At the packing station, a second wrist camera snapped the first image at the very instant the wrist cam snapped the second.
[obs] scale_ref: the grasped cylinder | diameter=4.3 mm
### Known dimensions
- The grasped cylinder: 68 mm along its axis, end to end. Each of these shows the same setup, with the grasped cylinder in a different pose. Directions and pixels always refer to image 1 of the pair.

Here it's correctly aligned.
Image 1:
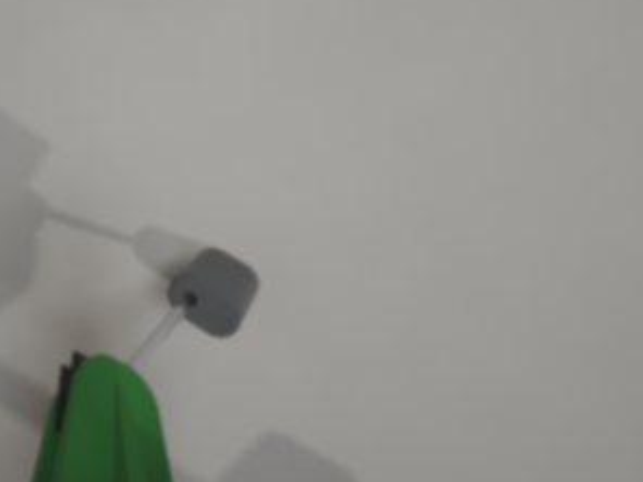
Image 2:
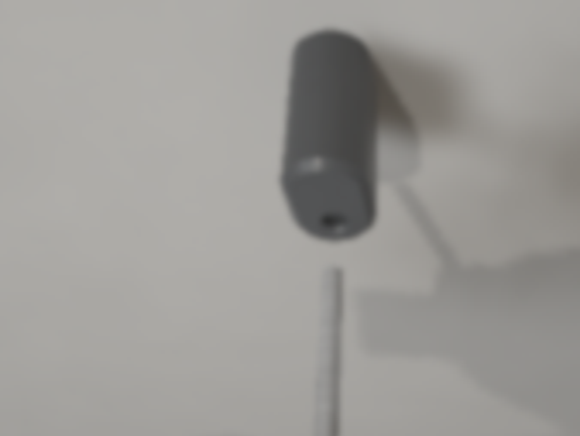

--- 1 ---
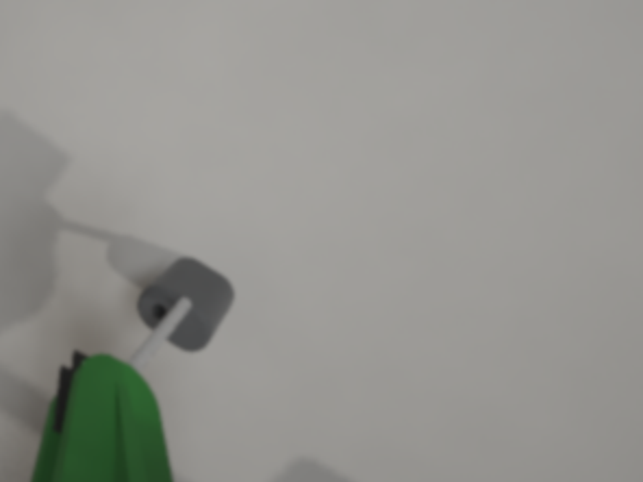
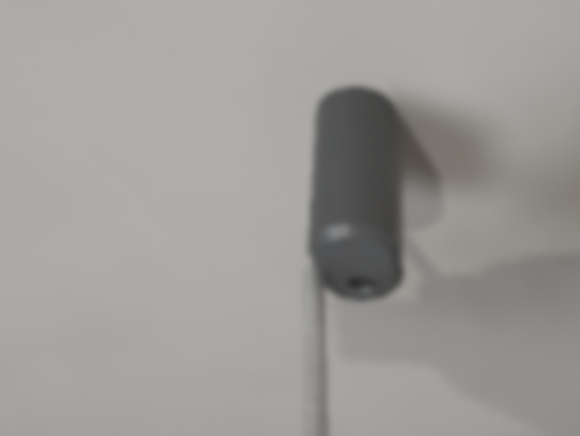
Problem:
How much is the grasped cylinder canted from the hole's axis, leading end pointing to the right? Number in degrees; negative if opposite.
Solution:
2
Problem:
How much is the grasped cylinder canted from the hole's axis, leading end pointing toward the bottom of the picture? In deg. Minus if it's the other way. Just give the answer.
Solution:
-3
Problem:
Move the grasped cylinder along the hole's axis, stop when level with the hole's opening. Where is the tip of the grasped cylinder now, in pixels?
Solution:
(185, 303)
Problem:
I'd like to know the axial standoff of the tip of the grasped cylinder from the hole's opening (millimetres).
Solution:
0
